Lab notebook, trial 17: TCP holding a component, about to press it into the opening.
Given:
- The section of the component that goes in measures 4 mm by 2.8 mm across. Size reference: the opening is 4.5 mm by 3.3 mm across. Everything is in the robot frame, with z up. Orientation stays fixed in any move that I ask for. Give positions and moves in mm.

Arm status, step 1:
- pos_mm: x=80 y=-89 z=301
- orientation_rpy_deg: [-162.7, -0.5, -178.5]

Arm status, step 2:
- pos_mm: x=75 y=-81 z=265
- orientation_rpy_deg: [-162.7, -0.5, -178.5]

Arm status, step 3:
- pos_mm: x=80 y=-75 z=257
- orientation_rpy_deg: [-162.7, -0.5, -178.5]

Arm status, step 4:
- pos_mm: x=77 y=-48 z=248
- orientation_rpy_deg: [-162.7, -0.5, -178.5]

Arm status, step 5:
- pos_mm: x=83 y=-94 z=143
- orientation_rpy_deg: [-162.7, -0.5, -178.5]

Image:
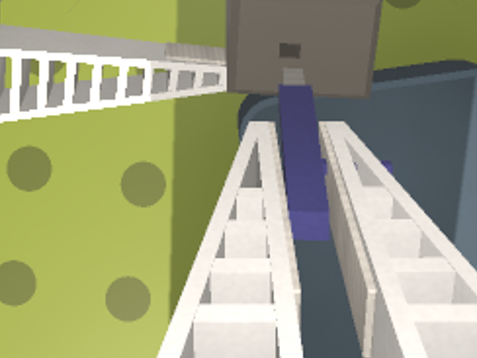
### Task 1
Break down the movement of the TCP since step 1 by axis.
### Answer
x=3 y=-5 z=-158
